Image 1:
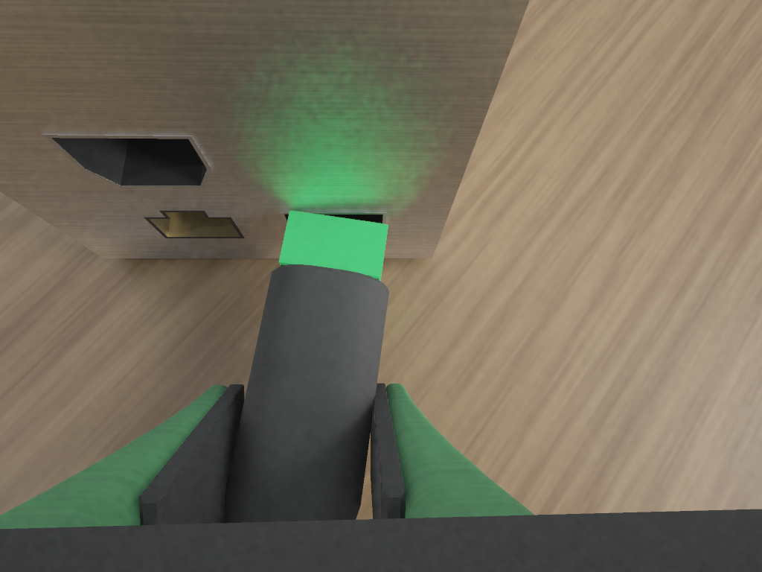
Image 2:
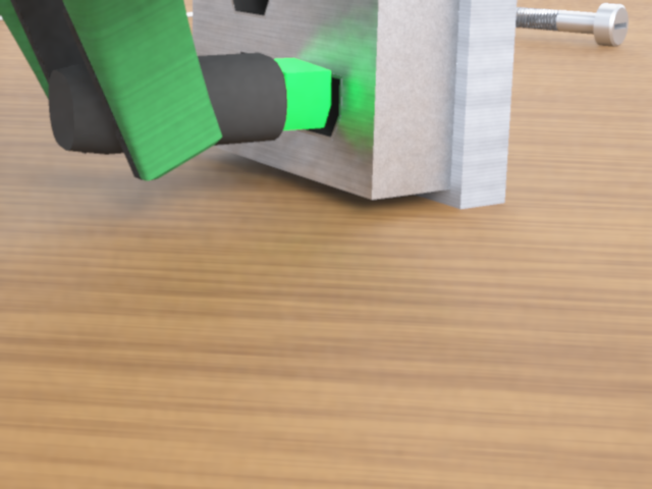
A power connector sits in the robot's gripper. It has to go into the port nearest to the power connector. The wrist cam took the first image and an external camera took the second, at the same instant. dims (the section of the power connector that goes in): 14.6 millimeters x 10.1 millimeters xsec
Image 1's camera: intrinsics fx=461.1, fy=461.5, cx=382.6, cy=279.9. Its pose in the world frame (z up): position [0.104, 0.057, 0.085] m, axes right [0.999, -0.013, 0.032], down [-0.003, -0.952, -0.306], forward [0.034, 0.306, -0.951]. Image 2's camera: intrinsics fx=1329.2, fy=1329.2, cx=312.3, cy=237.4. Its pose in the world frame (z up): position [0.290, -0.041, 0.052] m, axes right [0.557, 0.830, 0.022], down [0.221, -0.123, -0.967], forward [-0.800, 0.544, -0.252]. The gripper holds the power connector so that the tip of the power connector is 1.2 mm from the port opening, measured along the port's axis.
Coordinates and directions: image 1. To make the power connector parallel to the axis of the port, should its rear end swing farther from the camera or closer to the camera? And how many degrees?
Closer, 2 degrees
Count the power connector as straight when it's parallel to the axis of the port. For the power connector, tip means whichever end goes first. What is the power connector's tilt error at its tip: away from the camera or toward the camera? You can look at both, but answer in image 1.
The tip is off by 2° toward the camera.
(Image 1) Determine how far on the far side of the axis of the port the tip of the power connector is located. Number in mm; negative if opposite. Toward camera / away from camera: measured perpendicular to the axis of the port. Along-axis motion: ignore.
-2.0
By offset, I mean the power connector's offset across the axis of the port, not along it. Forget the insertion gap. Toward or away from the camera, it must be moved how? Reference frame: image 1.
Away from the camera
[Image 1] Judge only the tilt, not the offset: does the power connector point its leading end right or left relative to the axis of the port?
Right
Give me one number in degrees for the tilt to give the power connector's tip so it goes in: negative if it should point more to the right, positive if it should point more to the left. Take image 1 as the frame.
+8°
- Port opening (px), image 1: (336, 228)
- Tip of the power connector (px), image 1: (340, 229)
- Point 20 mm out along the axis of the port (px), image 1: (333, 352)
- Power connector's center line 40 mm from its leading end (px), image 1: (292, 508)
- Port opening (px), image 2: (315, 103)
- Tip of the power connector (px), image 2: (312, 92)
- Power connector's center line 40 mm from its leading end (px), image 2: (87, 108)
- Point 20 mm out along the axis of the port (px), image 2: (215, 111)
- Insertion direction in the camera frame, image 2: [0.83, -0.12, 0.54]
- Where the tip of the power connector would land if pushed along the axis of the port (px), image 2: (318, 92)
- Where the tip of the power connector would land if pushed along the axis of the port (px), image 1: (340, 223)
